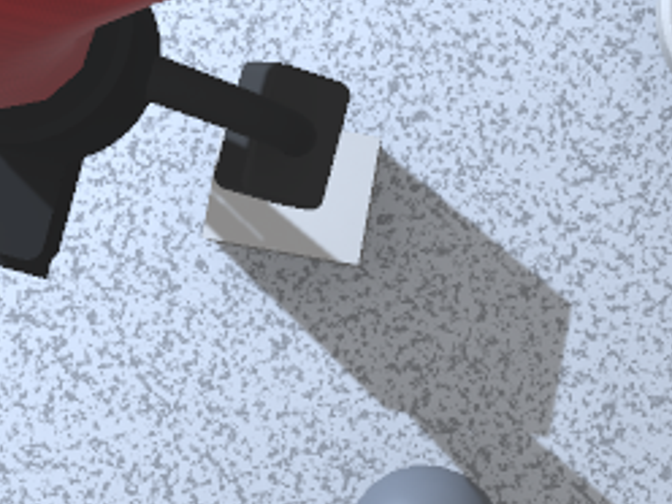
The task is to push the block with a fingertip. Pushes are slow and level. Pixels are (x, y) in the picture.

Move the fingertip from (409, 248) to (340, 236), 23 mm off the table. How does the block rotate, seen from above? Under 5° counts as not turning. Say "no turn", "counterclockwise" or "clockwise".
clockwise

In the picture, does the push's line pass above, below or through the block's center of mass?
Below it

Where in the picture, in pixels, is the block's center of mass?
(294, 191)

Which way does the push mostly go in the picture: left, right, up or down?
left
